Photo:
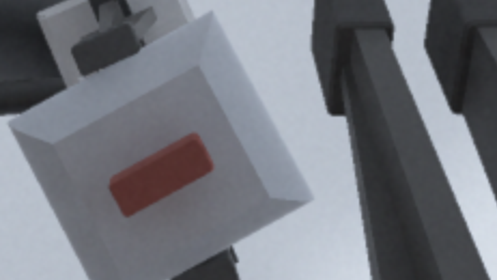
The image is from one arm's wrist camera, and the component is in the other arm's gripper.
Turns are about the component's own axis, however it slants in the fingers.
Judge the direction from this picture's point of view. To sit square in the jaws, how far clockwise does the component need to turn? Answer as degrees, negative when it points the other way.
5
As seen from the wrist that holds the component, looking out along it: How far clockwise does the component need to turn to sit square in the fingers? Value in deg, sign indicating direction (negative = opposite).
-5
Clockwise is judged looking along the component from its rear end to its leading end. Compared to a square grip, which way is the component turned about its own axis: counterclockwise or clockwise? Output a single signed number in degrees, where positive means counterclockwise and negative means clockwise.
-5
